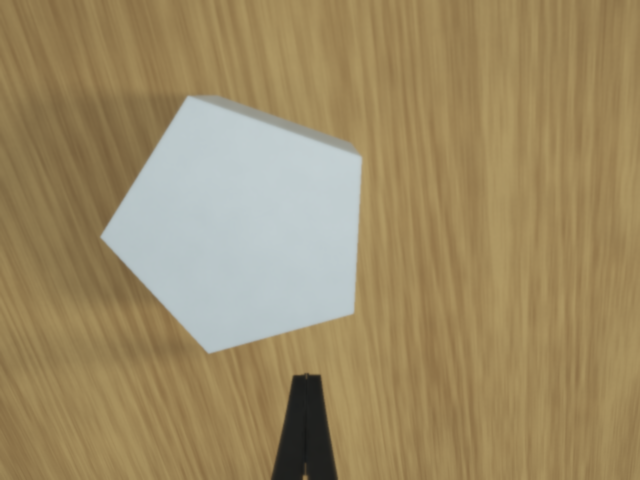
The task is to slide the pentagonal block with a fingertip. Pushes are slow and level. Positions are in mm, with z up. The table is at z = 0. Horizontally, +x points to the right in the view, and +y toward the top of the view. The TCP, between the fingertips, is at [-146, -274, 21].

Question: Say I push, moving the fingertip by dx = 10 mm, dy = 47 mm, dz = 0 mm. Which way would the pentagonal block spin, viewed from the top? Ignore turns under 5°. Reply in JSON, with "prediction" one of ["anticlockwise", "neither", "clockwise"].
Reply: {"prediction": "anticlockwise"}

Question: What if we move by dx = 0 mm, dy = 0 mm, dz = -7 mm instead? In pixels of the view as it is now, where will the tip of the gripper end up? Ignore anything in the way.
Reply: [307, 367]

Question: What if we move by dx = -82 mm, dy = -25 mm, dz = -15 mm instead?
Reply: [91, 413]

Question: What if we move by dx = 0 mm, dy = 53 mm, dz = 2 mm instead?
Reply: [305, 227]

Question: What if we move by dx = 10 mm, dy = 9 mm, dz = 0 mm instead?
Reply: [338, 357]
